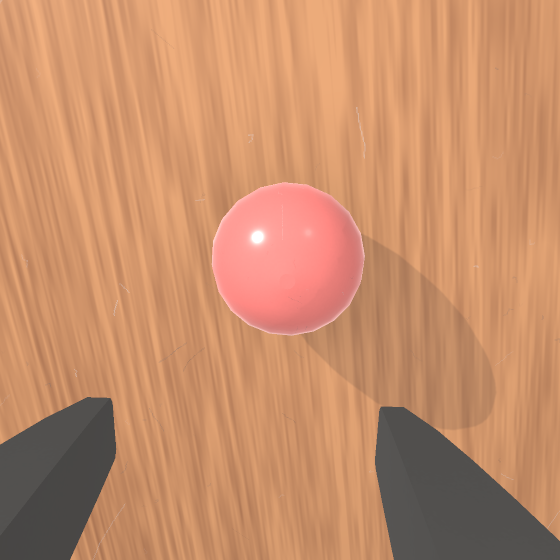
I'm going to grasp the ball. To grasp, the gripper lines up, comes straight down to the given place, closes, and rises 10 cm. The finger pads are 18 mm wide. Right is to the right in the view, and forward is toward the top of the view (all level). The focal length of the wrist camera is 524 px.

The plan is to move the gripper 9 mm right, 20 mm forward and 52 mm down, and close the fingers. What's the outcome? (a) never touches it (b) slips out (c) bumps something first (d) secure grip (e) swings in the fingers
d

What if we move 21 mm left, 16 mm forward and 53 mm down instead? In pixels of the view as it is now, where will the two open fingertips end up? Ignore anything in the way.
(99, 301) and (296, 307)

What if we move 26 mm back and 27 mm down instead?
(148, 447) and (360, 454)

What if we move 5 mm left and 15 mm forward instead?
(88, 374) and (359, 383)

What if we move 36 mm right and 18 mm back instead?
(250, 483) and (505, 491)
